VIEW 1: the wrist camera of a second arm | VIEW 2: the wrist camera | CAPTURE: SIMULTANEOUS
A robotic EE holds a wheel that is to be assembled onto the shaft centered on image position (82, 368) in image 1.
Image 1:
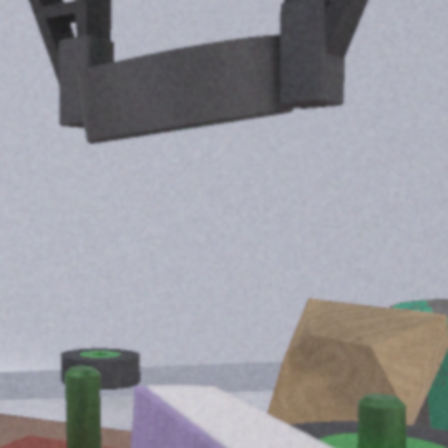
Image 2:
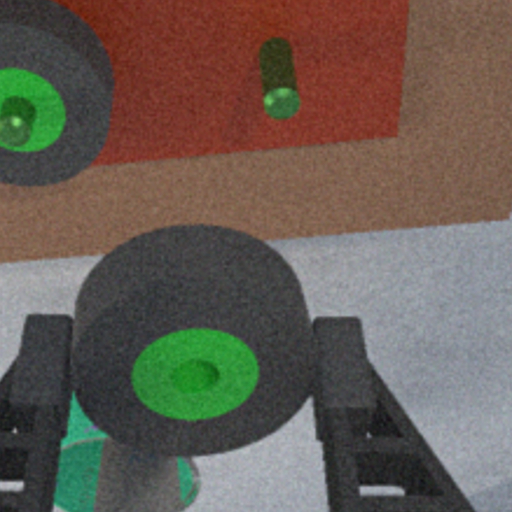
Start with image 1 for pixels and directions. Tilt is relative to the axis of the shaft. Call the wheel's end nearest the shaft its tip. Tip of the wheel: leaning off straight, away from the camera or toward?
Away
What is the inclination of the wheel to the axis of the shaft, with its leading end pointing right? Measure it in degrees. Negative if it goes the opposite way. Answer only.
6.1
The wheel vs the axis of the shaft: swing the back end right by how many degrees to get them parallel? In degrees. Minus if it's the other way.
6.1
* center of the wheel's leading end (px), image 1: [187, 129]
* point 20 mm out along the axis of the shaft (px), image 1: [79, 274]
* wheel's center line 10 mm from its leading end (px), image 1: [181, 79]
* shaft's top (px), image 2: [282, 107]
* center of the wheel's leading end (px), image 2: [189, 317]
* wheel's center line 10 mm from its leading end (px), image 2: [193, 357]
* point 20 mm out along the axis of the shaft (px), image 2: [289, 164]
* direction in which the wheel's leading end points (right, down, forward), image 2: [-0.05, -0.68, 0.74]
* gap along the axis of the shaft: 49 mm
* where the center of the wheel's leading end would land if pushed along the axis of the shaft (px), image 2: [191, 155]
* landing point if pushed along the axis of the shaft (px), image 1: [191, 369]
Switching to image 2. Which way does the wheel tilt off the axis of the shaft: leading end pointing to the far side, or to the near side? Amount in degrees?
4.8° to the far side
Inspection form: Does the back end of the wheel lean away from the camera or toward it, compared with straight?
The back end leans 4.8° toward the camera.
